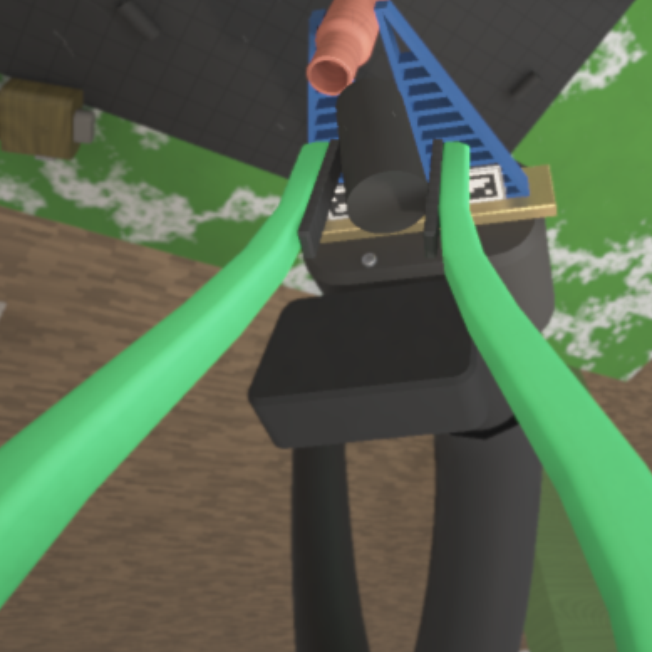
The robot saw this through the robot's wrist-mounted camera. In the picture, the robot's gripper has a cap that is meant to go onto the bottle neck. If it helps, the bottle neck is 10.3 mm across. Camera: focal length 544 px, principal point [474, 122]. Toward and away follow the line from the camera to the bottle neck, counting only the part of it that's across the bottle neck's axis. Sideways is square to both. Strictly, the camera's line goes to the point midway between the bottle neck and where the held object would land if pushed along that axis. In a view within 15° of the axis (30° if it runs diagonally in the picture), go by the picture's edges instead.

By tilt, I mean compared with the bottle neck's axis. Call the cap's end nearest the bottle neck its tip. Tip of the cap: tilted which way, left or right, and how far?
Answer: 14° to the left

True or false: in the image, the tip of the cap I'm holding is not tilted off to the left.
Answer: False

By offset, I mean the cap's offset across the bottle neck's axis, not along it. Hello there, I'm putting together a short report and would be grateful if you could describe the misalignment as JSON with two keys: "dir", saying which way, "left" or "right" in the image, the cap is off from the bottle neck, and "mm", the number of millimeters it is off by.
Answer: {"dir": "right", "mm": 10}

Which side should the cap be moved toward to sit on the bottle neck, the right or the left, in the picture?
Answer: left

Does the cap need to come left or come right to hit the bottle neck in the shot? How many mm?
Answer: Left, 10 mm
